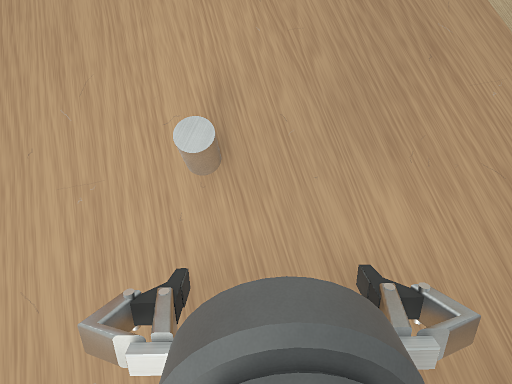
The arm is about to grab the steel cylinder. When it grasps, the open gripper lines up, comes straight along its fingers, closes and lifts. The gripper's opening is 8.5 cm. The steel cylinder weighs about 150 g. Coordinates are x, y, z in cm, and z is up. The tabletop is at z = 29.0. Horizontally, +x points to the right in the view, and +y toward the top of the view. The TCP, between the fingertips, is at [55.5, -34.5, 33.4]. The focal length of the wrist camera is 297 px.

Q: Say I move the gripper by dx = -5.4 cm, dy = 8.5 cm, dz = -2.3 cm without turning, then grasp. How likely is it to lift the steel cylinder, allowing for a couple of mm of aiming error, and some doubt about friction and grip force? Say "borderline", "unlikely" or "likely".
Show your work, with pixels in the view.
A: Open fingertips: [125, 149] and [251, 147]
Their height above the table: 2.1 cm
Way in: clear.
The fingers overlap it by 1.9 cm from their tips.
Width at the pads: 2.5 cm
Once gripped, the pads press on it head-on.
Weight: about 150 g
Center of mass: [199, 147]
The pads can hold that.
Answer: likely

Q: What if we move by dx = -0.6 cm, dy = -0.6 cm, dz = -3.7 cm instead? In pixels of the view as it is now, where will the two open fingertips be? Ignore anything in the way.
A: [192, 291] and [330, 288]

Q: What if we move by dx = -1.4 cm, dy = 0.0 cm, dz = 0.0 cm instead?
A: [161, 278] and [329, 274]

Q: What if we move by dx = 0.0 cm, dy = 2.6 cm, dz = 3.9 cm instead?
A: [174, 207] and [380, 203]

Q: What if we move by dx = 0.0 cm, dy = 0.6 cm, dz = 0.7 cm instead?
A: [187, 264] and [360, 260]
